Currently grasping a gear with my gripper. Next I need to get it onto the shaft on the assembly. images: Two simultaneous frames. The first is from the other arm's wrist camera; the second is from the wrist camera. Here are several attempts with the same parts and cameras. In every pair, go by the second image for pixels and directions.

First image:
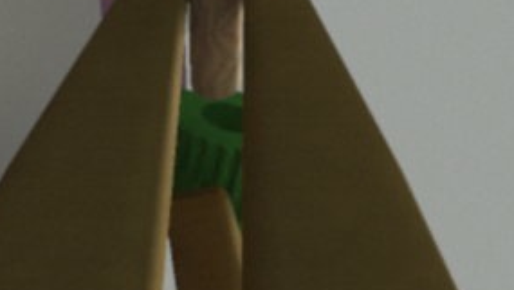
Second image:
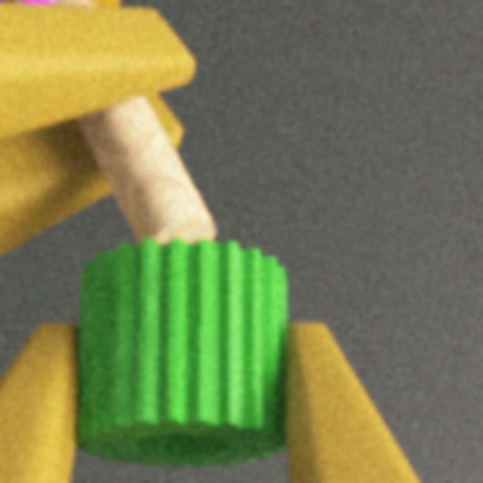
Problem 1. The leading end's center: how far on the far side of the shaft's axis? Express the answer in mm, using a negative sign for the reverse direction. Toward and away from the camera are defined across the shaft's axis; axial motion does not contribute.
-3.6
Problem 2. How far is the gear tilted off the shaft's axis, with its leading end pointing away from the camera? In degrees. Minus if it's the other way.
-4
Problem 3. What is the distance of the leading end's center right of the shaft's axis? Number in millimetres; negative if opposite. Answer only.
-1.5
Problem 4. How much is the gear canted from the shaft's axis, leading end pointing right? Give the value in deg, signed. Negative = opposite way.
+26

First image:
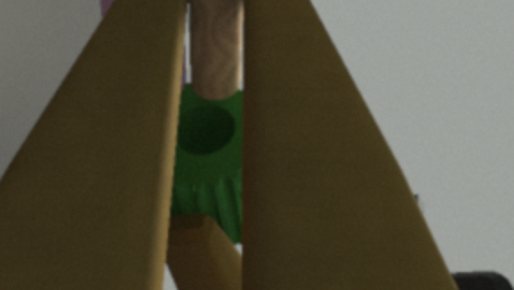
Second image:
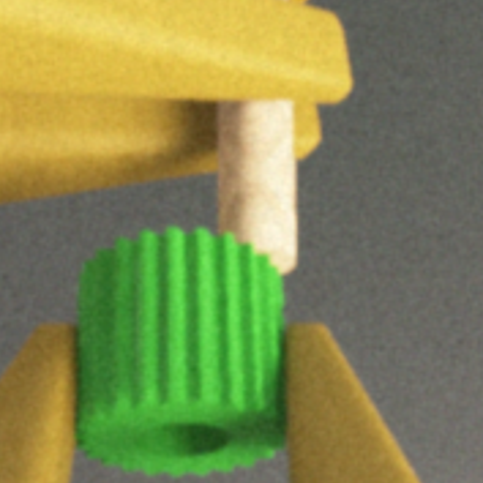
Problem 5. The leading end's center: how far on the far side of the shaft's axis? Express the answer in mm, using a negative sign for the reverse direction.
-0.5
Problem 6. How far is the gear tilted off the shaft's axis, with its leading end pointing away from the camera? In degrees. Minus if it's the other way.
+7
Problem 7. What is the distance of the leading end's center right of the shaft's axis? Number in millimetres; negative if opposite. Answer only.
-8.8
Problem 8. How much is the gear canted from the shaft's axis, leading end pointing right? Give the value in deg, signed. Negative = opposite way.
-2

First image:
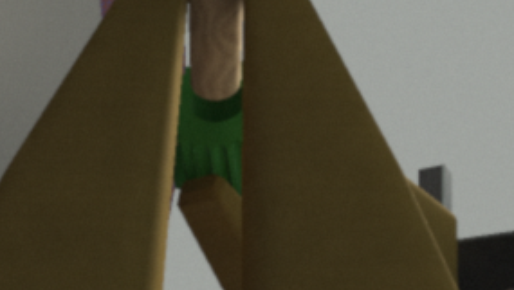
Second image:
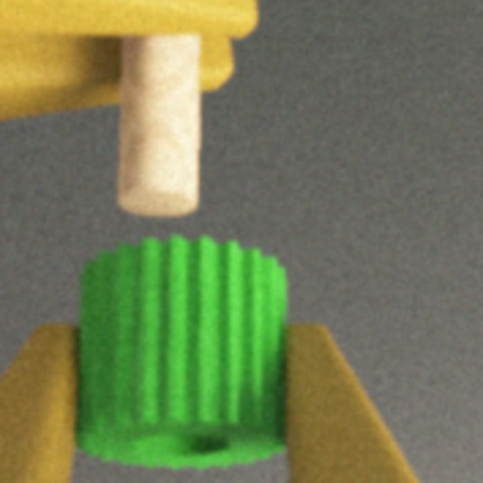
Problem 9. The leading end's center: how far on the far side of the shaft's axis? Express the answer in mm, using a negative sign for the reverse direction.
+0.2
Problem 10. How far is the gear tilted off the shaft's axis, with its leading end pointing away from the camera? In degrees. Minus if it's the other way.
+7
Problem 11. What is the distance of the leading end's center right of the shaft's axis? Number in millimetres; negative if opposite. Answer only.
+3.2
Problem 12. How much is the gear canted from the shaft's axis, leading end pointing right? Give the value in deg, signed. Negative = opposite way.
0

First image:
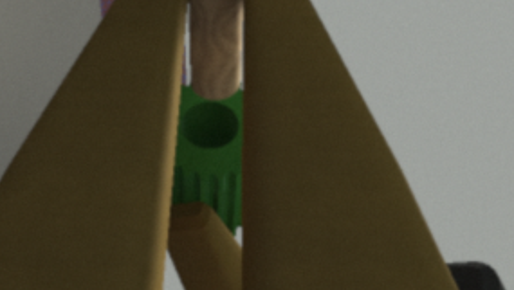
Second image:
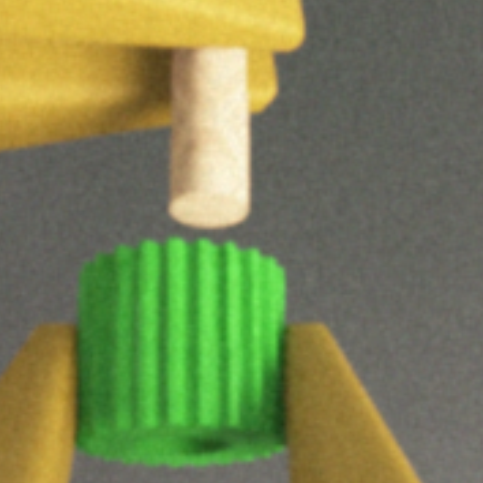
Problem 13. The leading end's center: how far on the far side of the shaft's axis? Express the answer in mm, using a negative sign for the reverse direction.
+0.2
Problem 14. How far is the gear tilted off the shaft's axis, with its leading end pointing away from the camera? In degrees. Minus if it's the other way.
-2
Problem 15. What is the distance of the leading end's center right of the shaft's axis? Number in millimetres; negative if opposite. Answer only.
-3.0
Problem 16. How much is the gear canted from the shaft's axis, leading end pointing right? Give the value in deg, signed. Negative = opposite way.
-1

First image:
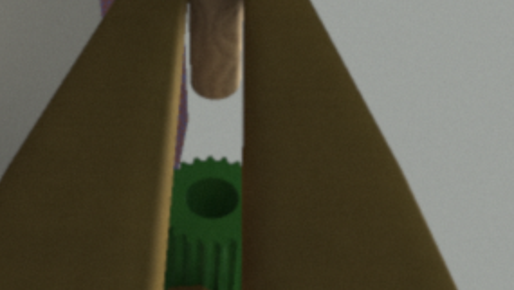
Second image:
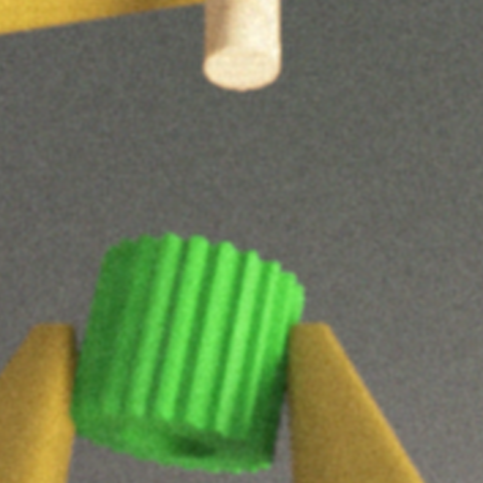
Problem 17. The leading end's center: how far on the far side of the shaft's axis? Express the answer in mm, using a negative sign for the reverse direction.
-0.6
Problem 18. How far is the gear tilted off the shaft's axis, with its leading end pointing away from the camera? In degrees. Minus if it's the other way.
0
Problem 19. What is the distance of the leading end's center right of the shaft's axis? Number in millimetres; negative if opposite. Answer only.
-4.6
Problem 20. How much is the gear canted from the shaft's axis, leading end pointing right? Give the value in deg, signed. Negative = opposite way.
+11

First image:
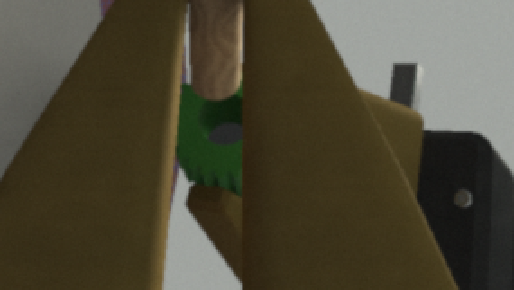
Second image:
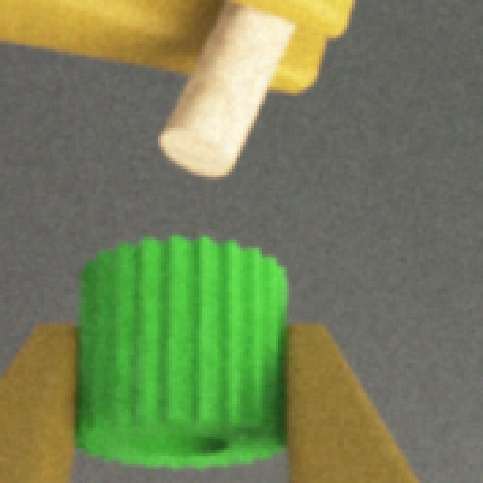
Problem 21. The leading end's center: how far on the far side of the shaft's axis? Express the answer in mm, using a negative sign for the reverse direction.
-1.7
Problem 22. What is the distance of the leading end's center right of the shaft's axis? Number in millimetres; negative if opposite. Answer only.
+4.8
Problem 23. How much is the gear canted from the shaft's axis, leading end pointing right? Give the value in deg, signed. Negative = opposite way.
-22
